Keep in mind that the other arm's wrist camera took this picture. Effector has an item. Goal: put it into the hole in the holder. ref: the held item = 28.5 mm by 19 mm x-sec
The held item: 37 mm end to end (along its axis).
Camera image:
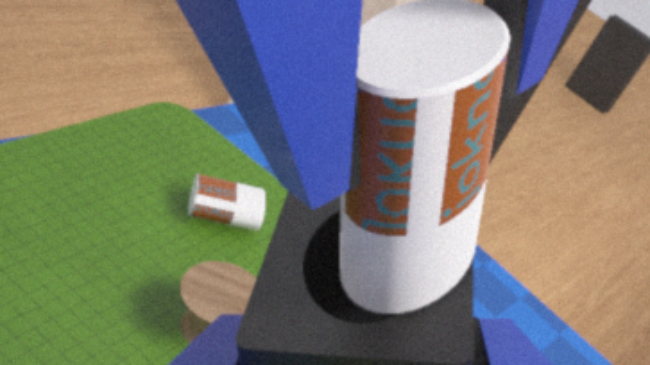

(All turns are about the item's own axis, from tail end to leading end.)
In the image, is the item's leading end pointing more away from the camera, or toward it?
Away
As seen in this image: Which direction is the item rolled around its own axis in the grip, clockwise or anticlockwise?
Anticlockwise
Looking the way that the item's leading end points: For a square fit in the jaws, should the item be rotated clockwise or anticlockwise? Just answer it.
Clockwise
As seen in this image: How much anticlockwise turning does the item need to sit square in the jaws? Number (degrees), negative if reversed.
-18.7
